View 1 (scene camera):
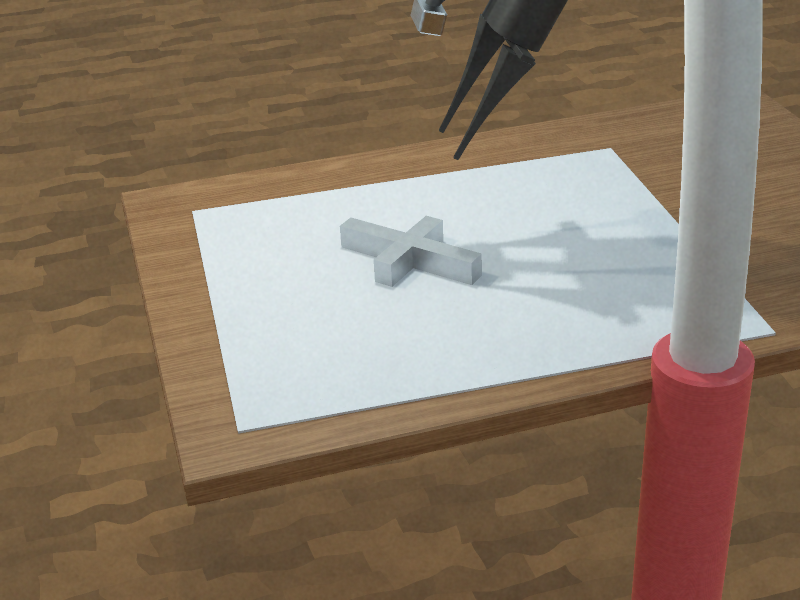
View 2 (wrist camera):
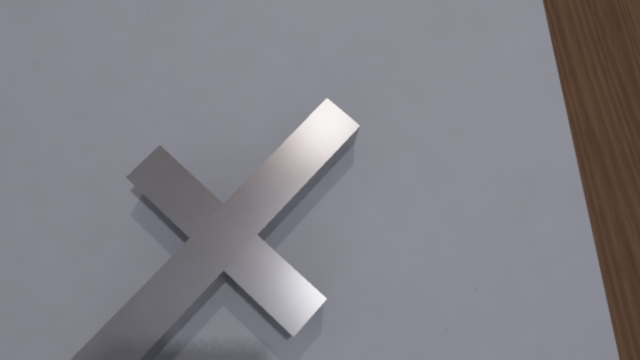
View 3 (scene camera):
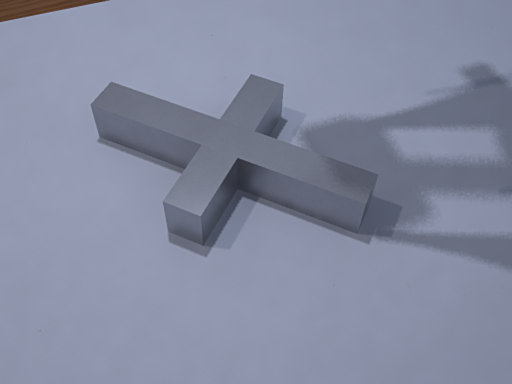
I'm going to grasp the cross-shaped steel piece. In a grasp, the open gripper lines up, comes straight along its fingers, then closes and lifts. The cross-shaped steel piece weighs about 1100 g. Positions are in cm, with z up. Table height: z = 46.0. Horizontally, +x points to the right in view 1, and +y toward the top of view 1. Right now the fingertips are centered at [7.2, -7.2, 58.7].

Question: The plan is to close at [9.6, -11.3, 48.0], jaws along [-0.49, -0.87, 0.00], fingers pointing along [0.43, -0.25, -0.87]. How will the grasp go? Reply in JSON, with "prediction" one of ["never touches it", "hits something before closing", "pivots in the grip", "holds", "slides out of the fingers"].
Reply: {"prediction": "pivots in the grip"}
